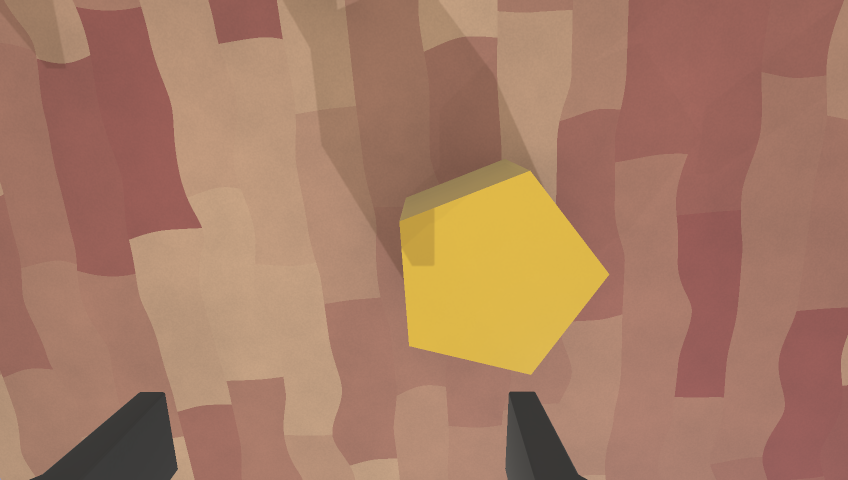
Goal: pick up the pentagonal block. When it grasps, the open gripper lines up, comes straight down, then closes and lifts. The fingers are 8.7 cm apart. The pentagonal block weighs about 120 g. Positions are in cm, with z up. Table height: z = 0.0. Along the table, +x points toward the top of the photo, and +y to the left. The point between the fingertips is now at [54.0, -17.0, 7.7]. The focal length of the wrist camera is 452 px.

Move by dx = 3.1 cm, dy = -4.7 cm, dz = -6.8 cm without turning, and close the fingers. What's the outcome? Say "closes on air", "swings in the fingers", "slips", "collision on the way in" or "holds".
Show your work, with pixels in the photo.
Open fingertips: [377, 248] and [603, 247]
Their height above the table: 0.9 cm
Way in: clear.
The fingers overlap it by 3.5 cm from their tips.
Width at the pads: 6.4 cm
Once gripped, the pads press on it head-on.
Weight: about 120 g
Center of mass: [486, 259], 0.3 cm horizontally from the middle of where it's gripped
The pads can hold that.
Answer: holds
